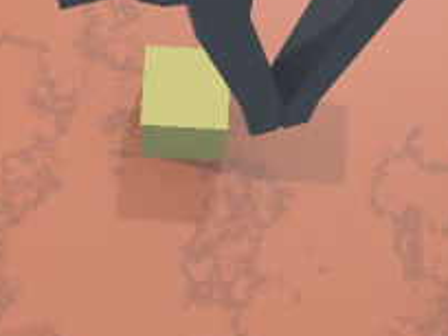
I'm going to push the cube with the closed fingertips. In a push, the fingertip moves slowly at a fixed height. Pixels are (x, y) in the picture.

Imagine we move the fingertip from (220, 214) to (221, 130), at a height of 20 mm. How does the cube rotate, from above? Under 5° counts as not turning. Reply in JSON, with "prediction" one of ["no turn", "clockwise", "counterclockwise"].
{"prediction": "counterclockwise"}
